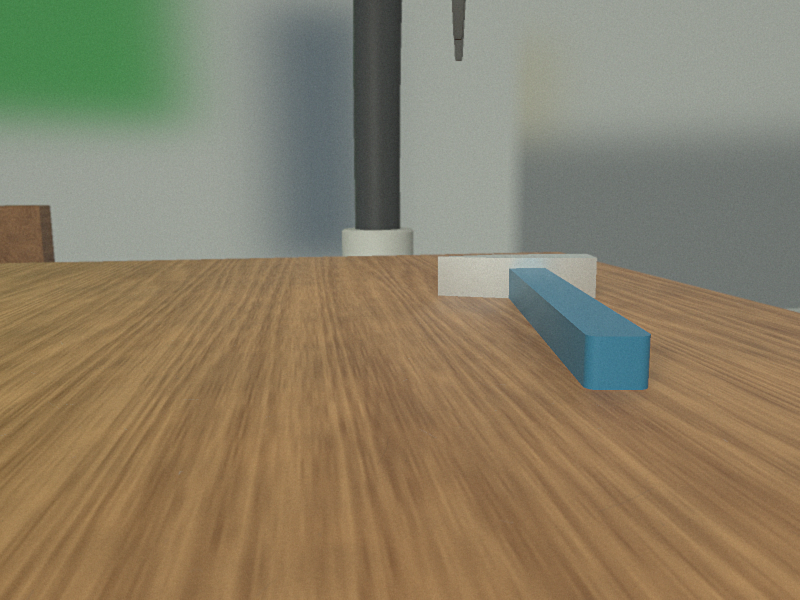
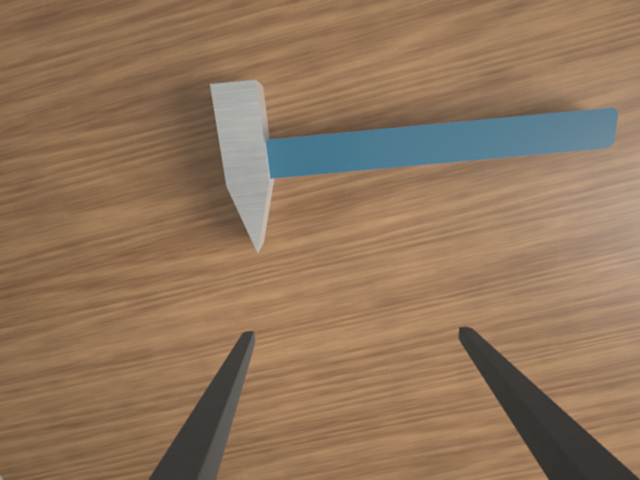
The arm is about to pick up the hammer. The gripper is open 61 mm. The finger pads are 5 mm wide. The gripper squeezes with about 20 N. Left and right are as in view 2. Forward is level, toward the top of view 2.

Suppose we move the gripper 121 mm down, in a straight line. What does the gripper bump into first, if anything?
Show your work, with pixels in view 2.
Path of the gripper's tip: (356, 334) to (337, 232)
Height above the table: 148 mm to 27 mm
Nothing is in the way.
Answer: Nothing

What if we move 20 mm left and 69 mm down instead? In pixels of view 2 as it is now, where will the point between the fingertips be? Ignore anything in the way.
(301, 259)

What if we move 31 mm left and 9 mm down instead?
(259, 319)

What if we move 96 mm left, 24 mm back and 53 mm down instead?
(135, 319)

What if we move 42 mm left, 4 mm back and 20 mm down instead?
(232, 315)

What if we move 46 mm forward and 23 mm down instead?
(353, 172)

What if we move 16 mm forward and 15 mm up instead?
(364, 309)

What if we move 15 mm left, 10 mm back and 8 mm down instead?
(306, 349)

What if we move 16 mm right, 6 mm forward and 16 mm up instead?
(429, 346)
